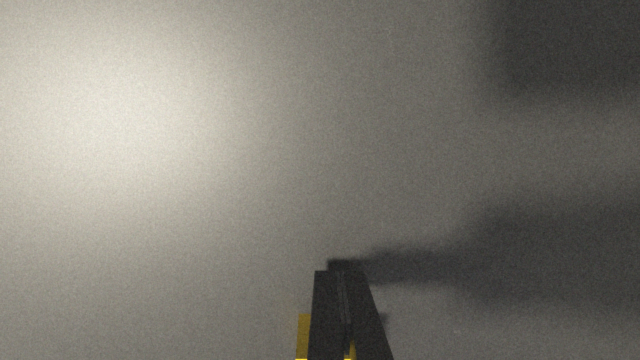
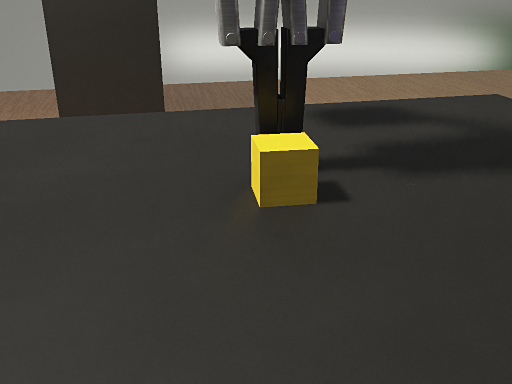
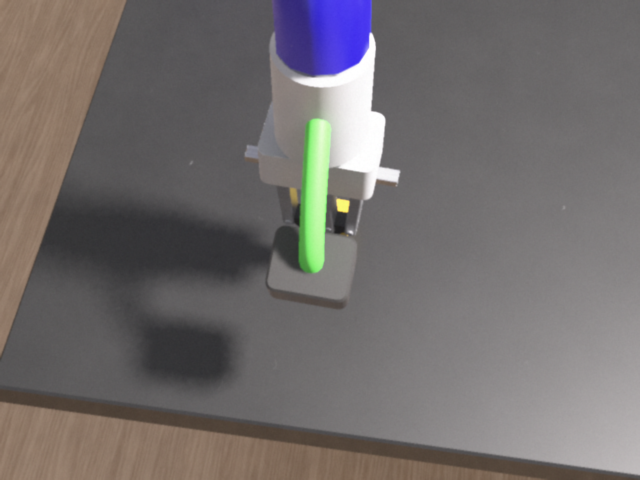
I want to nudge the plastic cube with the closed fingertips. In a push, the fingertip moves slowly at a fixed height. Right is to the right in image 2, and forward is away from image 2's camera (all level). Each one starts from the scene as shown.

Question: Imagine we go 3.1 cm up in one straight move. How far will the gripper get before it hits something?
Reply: All the way

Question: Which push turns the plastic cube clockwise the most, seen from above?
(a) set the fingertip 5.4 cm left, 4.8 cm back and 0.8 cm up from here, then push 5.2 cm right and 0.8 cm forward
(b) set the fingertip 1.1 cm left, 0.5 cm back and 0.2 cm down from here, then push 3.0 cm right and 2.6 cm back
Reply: (b)

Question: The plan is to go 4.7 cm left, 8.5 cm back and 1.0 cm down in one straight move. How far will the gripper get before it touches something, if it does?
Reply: About 1.8 cm
